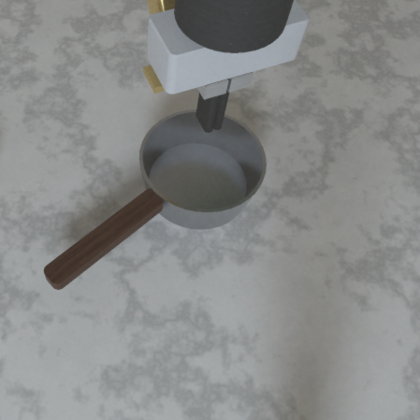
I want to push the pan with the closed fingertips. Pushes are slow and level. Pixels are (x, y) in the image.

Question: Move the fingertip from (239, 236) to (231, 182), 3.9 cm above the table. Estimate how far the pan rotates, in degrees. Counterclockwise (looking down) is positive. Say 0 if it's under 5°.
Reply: 22
